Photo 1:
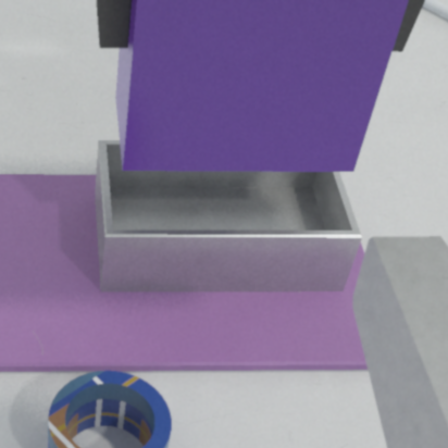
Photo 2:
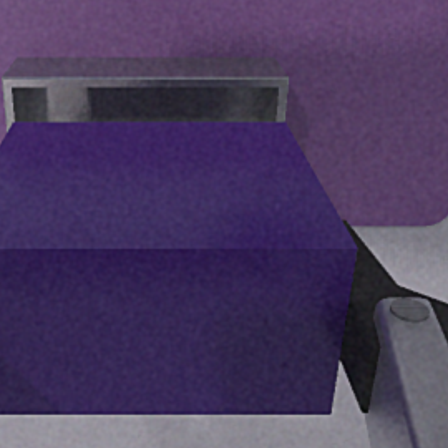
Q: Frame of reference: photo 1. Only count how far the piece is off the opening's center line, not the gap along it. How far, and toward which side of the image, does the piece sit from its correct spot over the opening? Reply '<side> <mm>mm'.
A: left 0.9mm

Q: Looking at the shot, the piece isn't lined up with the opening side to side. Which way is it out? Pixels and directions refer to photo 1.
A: Left
